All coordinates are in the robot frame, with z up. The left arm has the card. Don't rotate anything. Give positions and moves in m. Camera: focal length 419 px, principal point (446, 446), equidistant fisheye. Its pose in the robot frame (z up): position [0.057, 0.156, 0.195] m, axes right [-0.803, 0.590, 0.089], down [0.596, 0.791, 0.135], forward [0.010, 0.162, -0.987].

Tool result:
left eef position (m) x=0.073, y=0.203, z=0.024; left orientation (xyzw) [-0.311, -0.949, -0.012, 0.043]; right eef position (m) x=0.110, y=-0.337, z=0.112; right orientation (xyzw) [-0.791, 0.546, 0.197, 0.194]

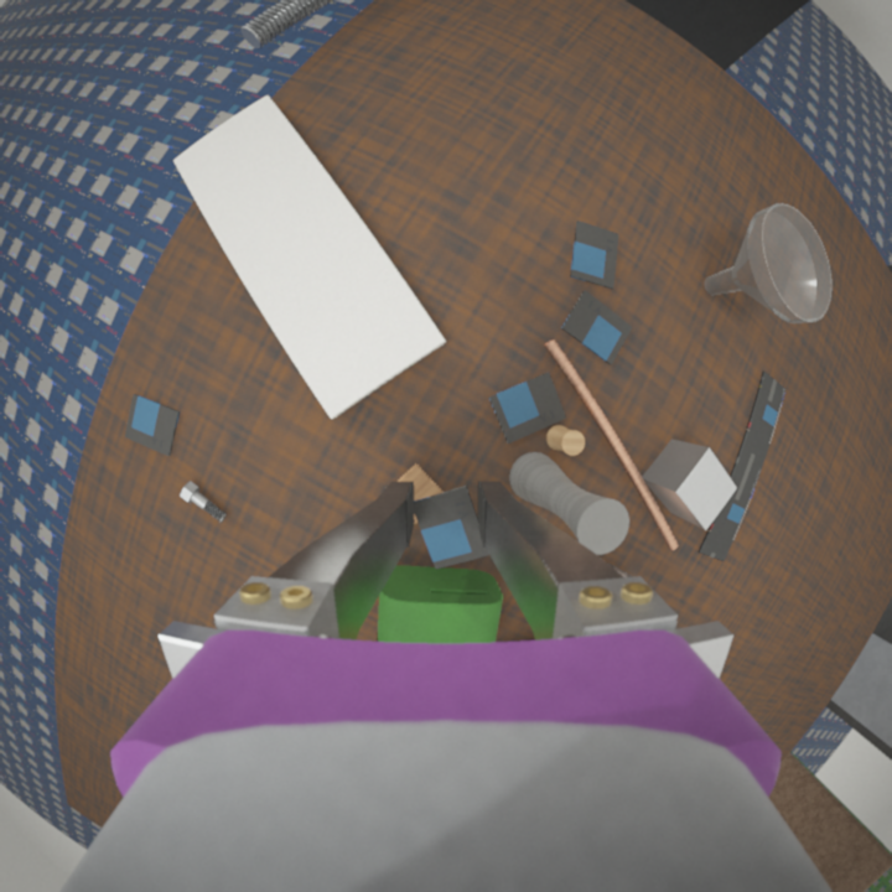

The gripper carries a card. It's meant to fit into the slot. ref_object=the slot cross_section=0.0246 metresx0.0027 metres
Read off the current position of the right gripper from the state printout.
x=0.110, y=-0.337, z=0.112
